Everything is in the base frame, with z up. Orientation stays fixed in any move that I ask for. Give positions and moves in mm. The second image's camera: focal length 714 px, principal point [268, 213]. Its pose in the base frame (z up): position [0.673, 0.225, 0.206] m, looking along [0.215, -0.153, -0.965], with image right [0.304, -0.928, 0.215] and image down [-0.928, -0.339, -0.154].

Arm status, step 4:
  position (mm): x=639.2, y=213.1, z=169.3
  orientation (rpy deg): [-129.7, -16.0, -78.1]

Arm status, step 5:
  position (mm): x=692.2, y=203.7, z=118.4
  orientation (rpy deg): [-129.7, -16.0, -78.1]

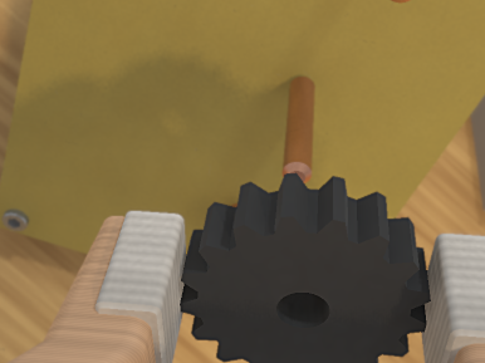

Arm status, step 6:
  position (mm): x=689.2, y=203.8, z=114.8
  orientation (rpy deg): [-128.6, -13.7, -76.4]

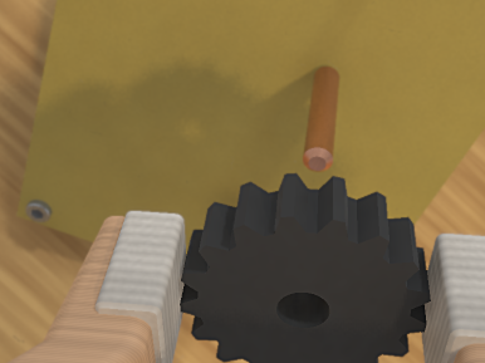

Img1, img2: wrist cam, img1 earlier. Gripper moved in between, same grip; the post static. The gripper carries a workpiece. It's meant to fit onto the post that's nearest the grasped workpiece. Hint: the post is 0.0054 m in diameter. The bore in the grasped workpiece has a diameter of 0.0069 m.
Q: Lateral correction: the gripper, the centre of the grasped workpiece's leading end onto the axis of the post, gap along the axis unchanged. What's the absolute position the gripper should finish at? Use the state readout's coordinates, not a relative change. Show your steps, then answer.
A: Now at x=689.2, y=203.8, z=114.8
Move by x=-3.9, y=-2.3, z=-5.3
x: 689.2 - 3.9 = 685.3
y: 203.8 - 2.3 = 201.5
z: 114.8 - 5.3 = 109.5
So: x=685.3, y=201.5, z=109.5
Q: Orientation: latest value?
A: [-128.6, -13.7, -76.4]
